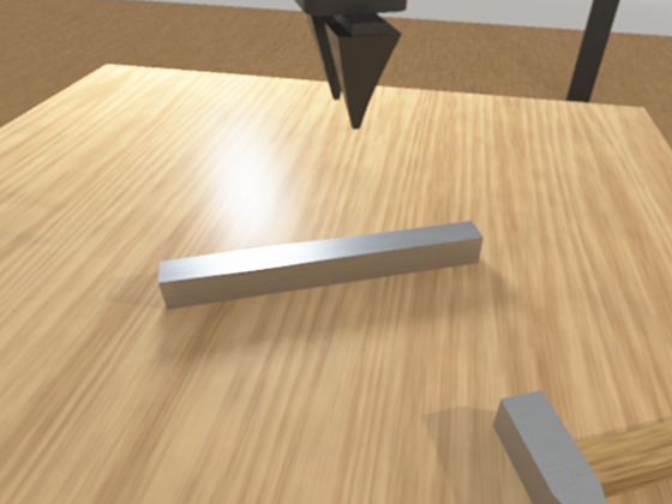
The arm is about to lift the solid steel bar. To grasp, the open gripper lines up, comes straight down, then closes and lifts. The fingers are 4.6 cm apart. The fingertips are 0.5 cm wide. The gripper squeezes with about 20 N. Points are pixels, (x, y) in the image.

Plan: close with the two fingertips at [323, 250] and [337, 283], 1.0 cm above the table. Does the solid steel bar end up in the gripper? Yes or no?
Yes
